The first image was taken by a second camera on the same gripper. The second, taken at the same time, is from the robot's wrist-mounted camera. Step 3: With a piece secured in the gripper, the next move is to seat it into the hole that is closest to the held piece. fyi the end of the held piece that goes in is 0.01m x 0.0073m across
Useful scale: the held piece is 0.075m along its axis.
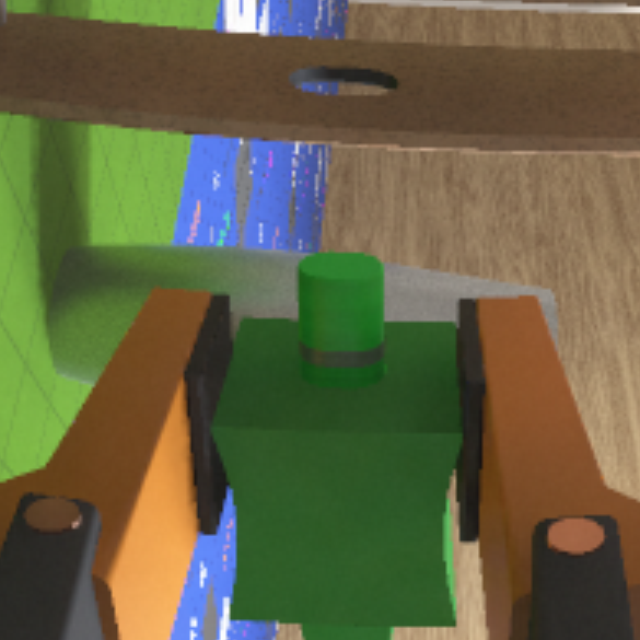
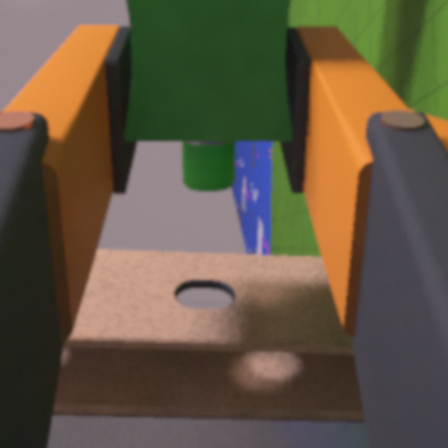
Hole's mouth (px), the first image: (343, 98)
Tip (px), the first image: (340, 264)
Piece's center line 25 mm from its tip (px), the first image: (343, 438)
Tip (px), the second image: (208, 182)
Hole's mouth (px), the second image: (204, 294)
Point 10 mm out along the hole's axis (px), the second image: (207, 249)
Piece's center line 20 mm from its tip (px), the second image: (208, 83)
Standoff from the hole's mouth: 22 mm
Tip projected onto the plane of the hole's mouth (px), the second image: (203, 281)
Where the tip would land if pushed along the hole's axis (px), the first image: (348, 85)
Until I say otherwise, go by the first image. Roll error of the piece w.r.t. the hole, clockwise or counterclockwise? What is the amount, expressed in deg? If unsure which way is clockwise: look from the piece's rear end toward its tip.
0.2° counterclockwise
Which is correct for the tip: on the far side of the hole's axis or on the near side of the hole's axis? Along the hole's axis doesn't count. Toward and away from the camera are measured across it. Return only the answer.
Far side
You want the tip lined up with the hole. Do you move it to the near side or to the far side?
Near side
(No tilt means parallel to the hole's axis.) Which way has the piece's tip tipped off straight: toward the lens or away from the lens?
Away from the lens, by 2.7°.
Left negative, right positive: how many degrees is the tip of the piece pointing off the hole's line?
-2.7°
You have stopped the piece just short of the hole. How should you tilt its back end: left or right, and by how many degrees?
Left, 2.7°
